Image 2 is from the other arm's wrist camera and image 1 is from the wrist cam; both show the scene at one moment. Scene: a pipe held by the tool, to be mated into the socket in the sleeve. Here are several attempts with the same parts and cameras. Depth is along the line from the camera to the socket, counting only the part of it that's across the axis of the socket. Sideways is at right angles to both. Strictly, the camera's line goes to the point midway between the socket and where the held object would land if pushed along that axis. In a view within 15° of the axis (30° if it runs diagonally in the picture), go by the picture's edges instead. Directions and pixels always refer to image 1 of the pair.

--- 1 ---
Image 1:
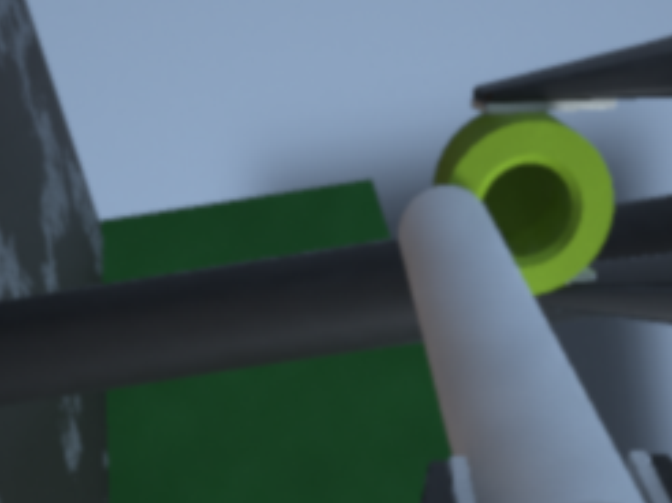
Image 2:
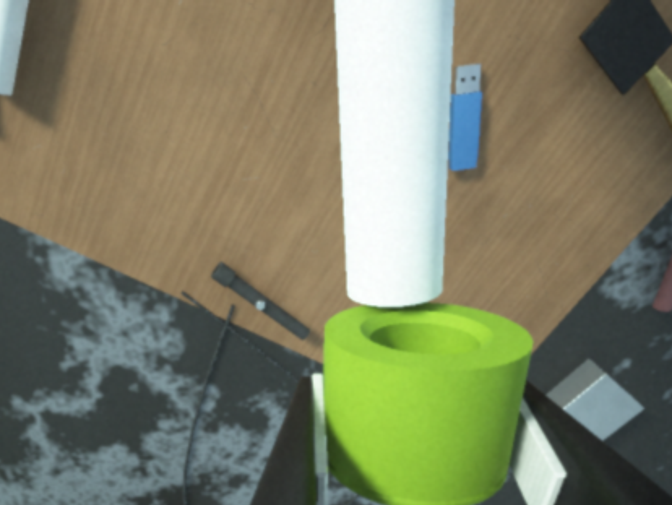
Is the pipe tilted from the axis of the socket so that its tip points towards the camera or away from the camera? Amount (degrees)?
towards, 5°
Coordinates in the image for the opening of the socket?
(527, 212)
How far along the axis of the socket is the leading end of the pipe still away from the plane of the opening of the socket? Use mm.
2 mm

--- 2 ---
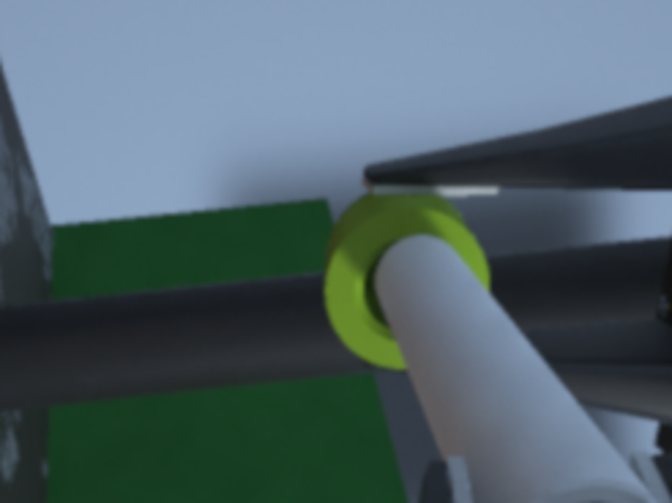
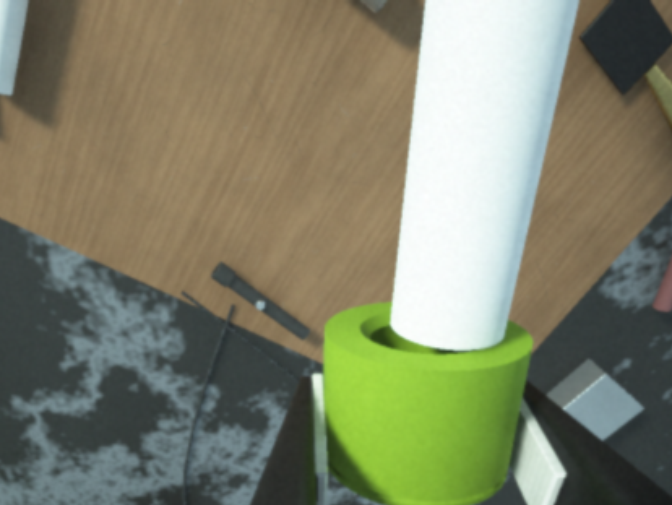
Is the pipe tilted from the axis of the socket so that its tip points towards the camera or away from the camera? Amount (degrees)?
0°
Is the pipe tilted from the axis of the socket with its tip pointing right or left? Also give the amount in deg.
left, 4°
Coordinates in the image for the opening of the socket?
(407, 292)
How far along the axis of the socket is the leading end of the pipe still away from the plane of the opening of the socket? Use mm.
1 mm

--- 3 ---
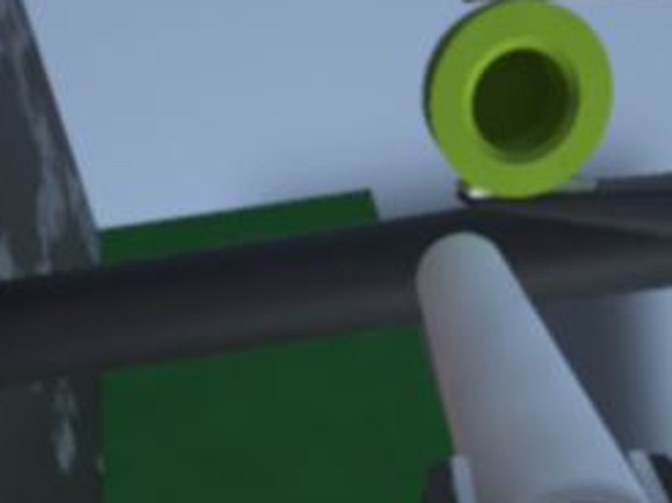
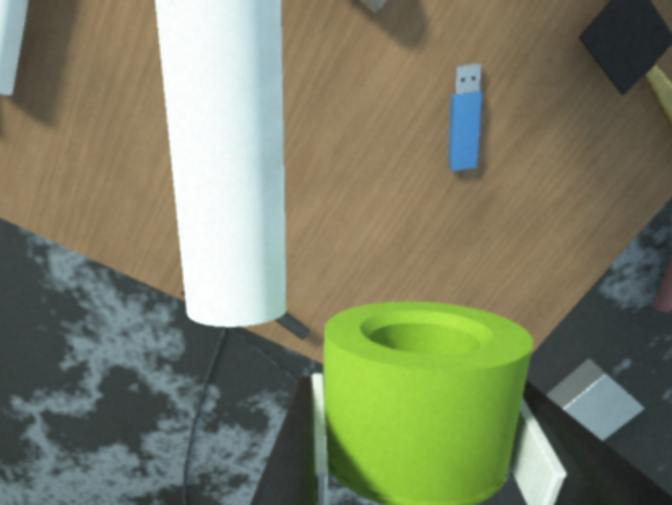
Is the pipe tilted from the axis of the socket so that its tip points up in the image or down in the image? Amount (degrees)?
0°
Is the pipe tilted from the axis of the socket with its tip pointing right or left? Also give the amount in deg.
0°
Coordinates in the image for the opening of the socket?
(521, 102)
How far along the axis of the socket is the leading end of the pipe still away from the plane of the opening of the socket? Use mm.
0 mm

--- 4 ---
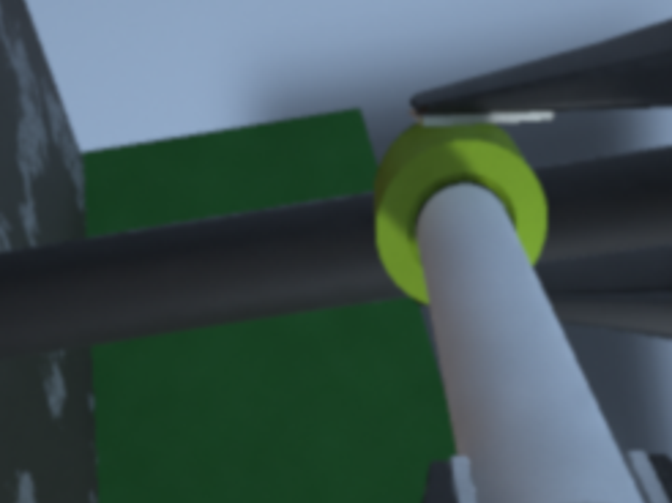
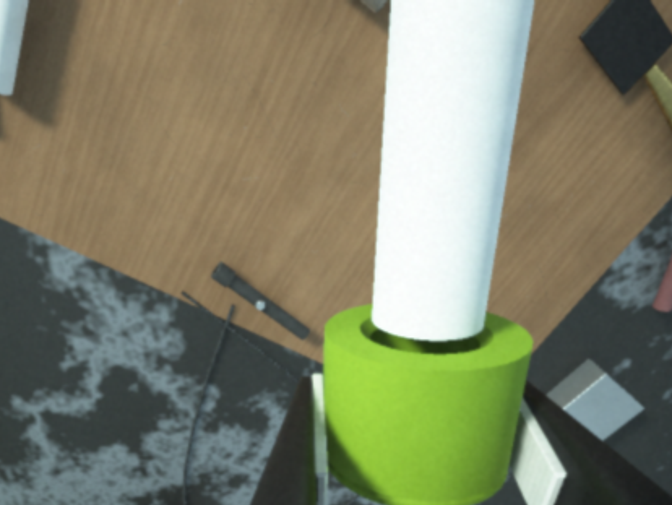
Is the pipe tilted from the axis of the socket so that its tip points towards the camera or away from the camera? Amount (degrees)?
0°
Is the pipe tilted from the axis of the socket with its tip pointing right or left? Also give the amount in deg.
0°
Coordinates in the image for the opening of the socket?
(461, 229)
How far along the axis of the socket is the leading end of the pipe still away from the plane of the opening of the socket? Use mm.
2 mm
